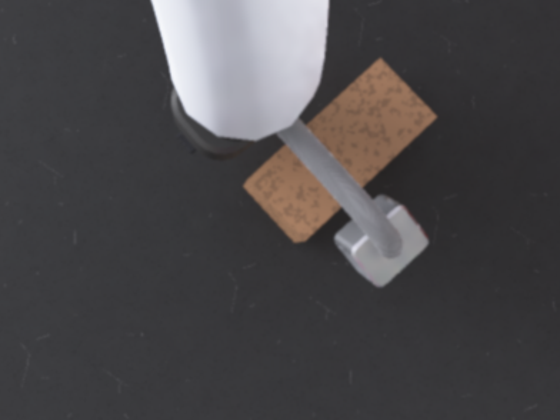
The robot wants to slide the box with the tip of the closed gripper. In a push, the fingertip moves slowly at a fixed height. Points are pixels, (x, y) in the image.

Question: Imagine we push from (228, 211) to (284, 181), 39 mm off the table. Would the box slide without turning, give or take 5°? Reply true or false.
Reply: true
